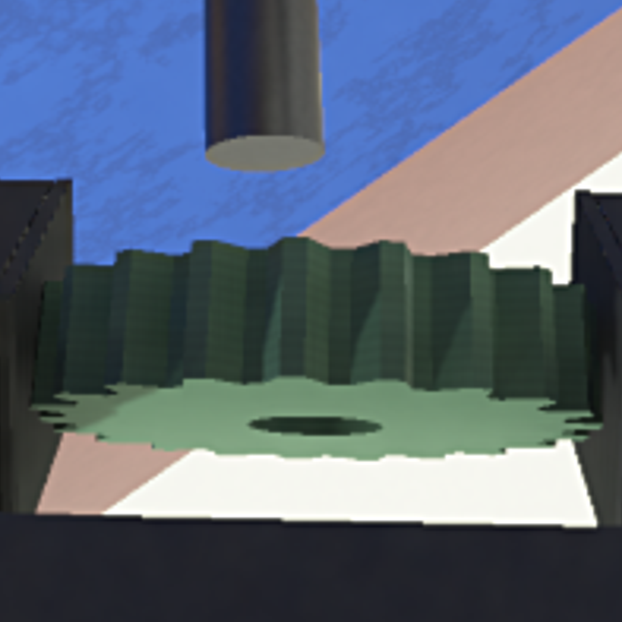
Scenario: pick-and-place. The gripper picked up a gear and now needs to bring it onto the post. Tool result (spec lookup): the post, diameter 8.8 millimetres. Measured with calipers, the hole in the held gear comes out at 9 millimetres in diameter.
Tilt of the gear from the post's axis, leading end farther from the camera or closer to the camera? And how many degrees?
0 degrees

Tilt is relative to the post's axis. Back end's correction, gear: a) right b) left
a

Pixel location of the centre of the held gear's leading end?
[317, 307]

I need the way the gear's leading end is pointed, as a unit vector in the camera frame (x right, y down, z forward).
[0.02, -0.90, 0.44]

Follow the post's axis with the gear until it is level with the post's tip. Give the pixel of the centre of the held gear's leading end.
[311, 147]

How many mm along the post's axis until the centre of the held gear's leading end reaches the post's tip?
11.5 mm

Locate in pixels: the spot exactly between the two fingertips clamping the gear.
[321, 295]

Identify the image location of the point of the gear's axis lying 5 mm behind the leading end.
[316, 382]

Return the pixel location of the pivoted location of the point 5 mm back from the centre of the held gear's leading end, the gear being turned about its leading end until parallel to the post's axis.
[321, 382]

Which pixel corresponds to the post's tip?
[265, 154]

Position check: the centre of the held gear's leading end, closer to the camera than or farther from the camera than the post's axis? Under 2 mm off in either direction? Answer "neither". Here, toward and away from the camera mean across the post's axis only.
neither

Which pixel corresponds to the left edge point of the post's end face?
[204, 156]
